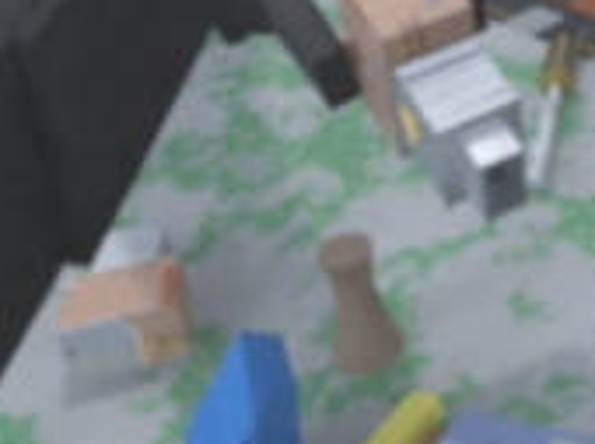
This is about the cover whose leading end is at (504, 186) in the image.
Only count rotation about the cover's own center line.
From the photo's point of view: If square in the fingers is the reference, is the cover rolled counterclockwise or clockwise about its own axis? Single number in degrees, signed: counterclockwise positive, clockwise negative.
-7.6
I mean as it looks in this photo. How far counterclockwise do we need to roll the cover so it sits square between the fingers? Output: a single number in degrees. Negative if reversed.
7.6
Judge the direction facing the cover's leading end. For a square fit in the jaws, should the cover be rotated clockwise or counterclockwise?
counterclockwise
